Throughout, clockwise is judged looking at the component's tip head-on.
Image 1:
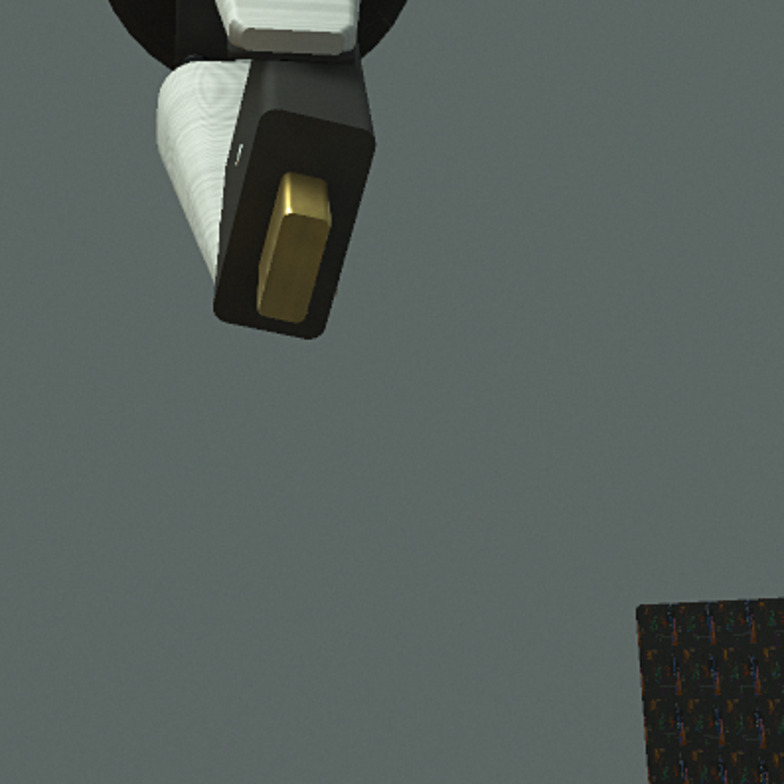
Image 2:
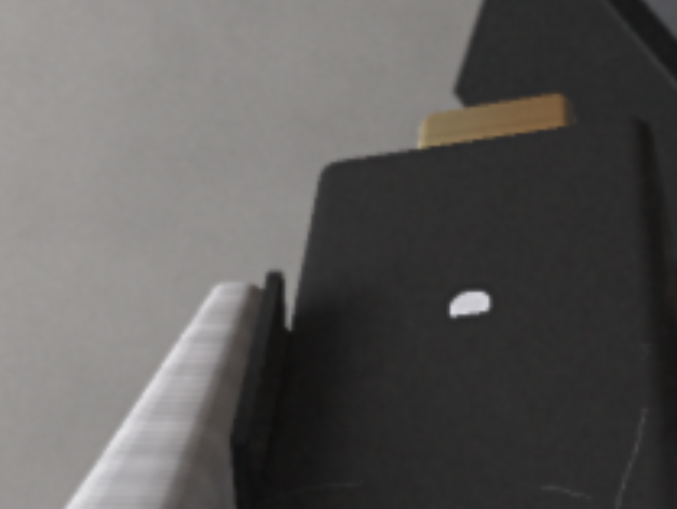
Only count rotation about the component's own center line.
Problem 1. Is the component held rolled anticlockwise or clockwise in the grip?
Clockwise
